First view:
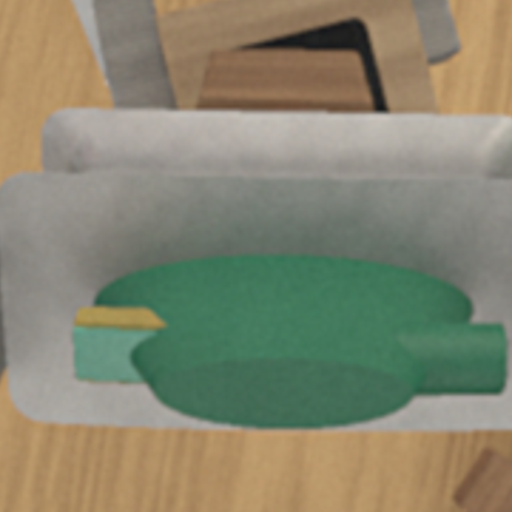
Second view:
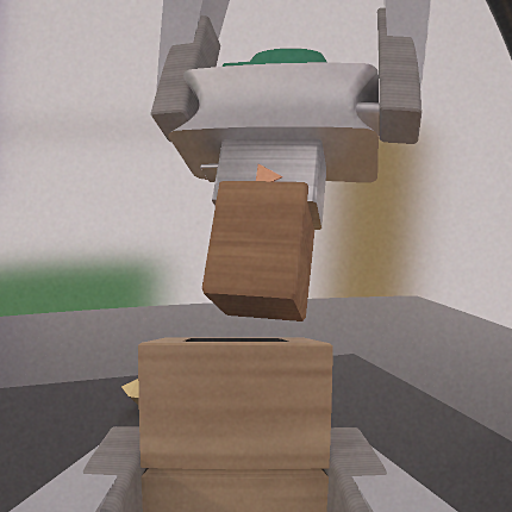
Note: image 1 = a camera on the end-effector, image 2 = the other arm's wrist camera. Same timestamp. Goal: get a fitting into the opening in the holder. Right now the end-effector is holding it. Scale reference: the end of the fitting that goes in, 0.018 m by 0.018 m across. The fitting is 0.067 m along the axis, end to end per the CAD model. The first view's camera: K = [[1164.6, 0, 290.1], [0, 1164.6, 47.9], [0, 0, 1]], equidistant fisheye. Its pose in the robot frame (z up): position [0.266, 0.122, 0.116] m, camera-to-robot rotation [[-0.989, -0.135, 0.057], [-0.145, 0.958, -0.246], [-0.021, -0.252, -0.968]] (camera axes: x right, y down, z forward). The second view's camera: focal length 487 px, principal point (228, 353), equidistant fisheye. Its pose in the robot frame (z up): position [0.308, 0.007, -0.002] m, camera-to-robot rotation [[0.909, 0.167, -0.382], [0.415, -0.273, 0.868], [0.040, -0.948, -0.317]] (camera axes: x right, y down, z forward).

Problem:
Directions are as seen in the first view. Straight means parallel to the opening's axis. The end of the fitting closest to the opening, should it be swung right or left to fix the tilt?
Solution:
It should be swung left.

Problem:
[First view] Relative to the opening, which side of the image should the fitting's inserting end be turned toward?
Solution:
Left

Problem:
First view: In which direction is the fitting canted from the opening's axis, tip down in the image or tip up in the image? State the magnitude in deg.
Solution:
up, 13°

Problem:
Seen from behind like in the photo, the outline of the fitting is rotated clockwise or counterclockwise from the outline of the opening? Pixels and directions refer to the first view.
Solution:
clockwise

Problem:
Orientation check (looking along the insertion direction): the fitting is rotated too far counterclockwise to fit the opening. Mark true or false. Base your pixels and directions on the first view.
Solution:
False

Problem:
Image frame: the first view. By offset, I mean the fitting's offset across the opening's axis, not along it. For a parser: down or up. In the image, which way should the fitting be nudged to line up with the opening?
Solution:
up

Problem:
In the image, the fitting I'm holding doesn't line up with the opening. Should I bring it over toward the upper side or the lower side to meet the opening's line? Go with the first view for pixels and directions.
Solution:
upper

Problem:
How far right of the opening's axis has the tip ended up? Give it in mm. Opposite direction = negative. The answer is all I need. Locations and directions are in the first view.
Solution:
-3.9

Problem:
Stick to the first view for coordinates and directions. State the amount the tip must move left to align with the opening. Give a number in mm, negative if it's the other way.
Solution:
-3.9

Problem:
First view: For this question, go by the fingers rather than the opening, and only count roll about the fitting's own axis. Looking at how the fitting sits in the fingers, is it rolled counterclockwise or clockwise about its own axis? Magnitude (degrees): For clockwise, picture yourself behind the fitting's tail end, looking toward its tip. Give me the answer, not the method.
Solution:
0°

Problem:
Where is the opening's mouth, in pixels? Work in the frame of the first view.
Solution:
(310, 107)

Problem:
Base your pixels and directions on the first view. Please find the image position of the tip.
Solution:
(283, 120)

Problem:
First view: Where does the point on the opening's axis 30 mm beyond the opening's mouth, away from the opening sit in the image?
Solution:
(340, 118)

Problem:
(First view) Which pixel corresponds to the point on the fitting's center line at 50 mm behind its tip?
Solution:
(283, 291)

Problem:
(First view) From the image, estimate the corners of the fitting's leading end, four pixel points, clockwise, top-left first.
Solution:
(213, 50), (355, 53), (351, 187), (213, 185)

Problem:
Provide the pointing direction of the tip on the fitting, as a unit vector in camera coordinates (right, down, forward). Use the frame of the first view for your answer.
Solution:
[-0.01, -0.22, 0.98]

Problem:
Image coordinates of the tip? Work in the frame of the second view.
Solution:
(256, 308)

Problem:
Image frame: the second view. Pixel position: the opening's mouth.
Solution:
(235, 339)

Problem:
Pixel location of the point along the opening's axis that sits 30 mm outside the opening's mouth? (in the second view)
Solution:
(235, 191)

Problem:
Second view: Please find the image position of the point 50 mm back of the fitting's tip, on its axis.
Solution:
(282, 105)

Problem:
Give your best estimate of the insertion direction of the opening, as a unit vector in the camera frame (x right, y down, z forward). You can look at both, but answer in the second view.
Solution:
[0.00, 1.00, 0.06]

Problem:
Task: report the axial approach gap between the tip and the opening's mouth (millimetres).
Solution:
6.3 mm

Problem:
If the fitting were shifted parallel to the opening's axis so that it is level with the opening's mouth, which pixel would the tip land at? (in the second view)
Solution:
(256, 339)

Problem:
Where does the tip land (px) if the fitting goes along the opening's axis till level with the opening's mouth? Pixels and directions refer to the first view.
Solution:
(279, 118)

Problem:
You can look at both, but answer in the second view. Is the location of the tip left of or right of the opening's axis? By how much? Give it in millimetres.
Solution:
right, 4.1 mm

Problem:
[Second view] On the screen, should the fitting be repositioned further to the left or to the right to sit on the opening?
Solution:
It should be repositioned further to the left.

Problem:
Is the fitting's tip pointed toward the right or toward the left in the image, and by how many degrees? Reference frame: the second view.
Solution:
Toward the left, 8°
